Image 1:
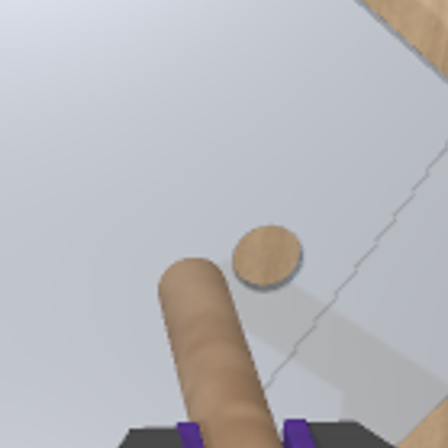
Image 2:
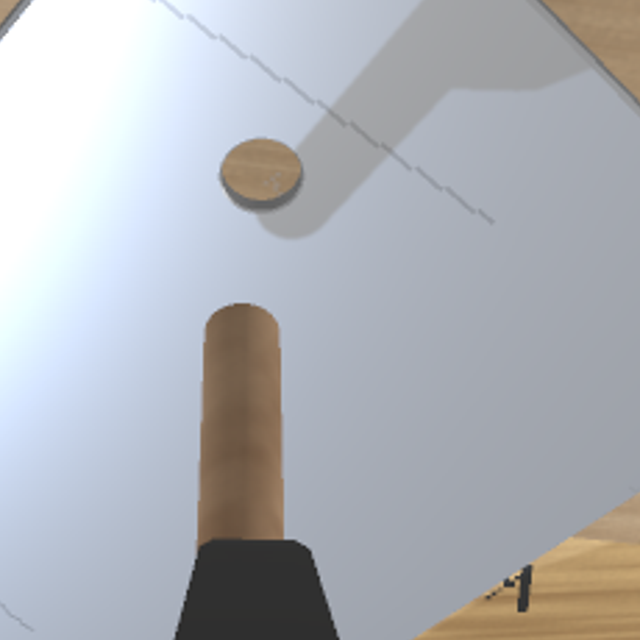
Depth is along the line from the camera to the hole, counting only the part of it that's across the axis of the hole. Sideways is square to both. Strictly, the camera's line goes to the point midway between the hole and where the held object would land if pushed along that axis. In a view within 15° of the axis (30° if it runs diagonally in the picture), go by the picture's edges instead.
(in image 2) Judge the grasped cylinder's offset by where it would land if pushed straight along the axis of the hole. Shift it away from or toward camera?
Toward
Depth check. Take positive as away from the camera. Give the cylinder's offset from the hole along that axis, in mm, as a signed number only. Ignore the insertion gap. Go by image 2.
+8
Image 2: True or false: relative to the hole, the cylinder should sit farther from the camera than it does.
False
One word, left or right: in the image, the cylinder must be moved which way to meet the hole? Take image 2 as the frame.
right
